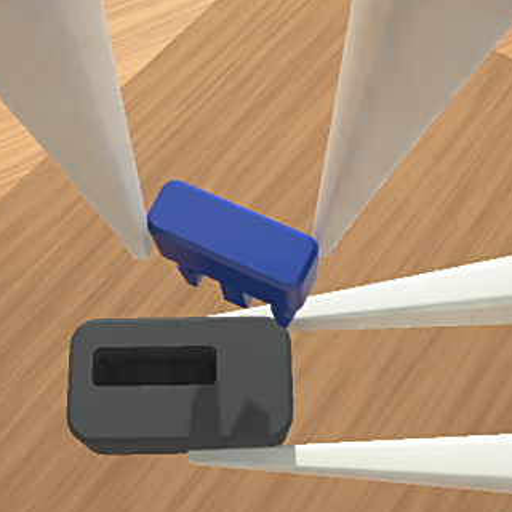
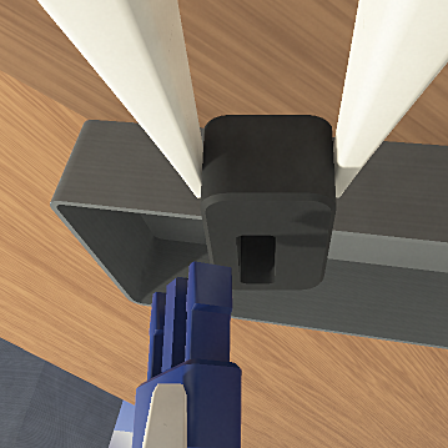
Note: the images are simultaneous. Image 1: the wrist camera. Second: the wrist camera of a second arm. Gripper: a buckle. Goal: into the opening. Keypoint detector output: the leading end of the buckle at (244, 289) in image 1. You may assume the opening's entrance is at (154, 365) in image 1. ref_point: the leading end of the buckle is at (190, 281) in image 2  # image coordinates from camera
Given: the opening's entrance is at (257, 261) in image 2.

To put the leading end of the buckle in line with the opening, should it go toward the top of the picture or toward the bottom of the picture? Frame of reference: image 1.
Down
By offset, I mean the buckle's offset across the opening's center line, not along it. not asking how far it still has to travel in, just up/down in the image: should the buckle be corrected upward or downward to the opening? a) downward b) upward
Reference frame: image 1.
a
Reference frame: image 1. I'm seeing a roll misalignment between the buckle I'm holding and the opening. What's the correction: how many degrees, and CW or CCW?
27° CCW
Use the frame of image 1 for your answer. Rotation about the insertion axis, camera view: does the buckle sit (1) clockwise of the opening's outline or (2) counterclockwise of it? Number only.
1
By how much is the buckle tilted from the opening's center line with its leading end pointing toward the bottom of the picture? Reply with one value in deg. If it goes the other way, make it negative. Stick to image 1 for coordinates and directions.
0
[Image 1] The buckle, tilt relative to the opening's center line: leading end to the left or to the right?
Right
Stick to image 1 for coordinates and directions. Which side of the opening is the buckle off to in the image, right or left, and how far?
Right, 18.2 mm
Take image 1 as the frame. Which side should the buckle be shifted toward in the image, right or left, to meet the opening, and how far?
Left, 18.2 mm
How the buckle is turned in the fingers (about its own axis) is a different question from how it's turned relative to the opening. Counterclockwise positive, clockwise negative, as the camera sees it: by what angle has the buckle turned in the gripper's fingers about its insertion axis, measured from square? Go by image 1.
-27°
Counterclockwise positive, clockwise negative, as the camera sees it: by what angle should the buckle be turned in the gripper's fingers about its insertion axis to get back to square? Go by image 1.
27°
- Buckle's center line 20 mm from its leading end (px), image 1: (235, 255)
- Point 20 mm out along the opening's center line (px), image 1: (145, 341)
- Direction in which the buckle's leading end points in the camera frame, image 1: [0.08, 0.32, 0.94]
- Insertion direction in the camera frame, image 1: [0.00, 0.32, 0.95]
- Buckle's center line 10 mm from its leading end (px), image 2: (187, 335)
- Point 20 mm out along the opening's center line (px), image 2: (256, 350)
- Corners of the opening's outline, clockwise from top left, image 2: (235, 235), (276, 235), (275, 283), (240, 283)
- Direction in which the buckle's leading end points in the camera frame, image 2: [0.00, -0.91, 0.42]
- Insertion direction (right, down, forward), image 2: [0.00, -0.87, 0.49]
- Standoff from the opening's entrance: 12.5 mm
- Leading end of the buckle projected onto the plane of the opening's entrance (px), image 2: (193, 222)
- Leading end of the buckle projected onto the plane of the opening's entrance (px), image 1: (243, 307)
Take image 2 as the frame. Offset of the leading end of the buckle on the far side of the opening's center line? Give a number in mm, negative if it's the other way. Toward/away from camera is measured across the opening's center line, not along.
-17.6
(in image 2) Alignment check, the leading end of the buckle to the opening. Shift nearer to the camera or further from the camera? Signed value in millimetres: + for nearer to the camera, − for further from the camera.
-17.6
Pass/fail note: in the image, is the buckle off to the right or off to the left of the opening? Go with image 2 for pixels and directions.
Off to the left
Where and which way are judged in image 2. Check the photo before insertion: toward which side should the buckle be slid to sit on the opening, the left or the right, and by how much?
The right, 13.3 mm
